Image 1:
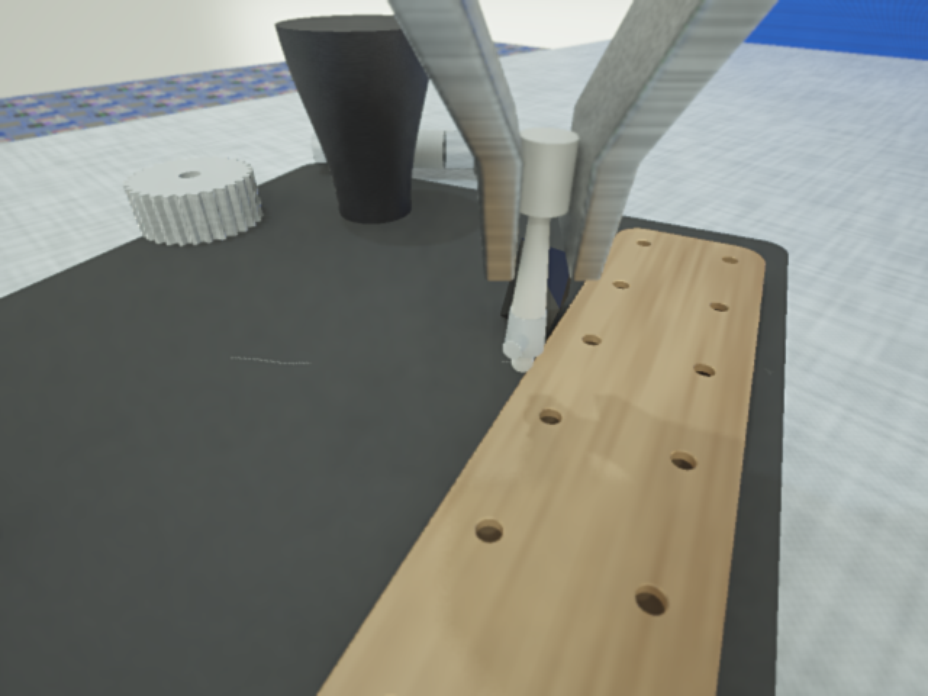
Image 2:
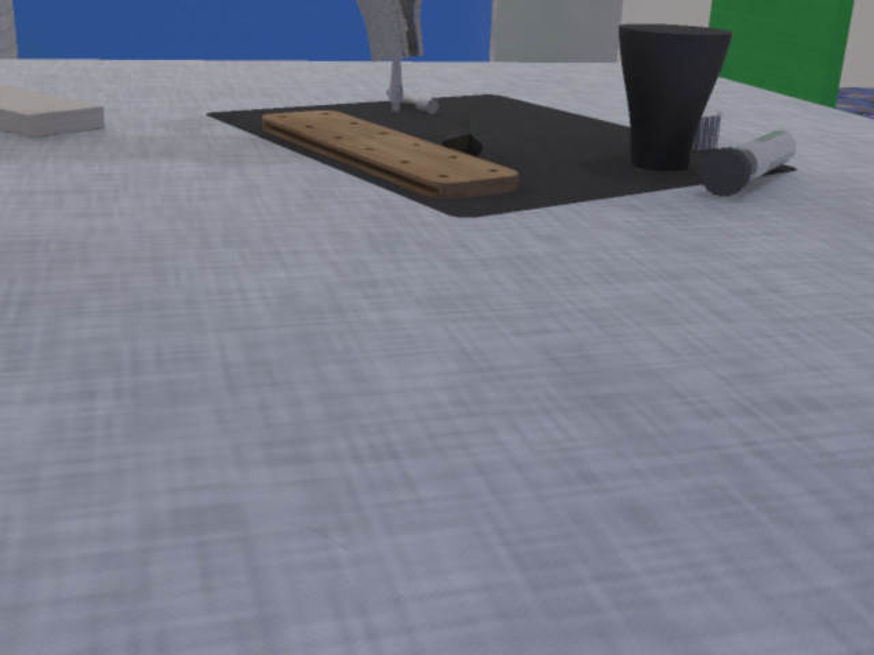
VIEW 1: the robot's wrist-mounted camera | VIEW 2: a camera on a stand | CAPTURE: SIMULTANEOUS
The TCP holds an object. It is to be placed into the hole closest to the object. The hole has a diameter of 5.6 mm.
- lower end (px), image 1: (521, 366)
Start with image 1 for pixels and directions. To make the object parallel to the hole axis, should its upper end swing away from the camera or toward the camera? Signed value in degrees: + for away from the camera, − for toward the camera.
0
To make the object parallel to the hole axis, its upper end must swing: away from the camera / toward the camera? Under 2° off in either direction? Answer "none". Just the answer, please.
none
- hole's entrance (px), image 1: (550, 415)
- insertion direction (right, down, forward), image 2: [-0.04, 0.93, 0.36]
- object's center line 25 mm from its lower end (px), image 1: (532, 273)
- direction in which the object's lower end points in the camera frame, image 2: [-0.03, 0.92, 0.39]
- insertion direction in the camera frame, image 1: [0.00, 0.80, 0.60]
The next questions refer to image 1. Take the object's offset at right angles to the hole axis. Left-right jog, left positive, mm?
-8.2 mm
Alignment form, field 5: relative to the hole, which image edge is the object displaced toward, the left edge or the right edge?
Left edge
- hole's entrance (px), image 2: (383, 133)
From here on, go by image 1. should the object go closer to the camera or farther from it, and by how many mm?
closer to the camera, 1.9 mm
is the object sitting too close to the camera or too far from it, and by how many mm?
too far from the camera, 1.9 mm
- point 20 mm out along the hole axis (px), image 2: (384, 100)
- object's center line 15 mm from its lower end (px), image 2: (396, 85)
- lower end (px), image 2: (395, 110)
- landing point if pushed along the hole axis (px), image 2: (395, 132)
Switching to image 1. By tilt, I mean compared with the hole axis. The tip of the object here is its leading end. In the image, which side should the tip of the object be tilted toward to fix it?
Right
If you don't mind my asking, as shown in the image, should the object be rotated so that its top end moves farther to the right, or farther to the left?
Its top end should move 2° farther to the left.
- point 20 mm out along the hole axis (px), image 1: (559, 351)
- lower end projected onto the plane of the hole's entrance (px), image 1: (518, 406)
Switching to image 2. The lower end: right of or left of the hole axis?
right
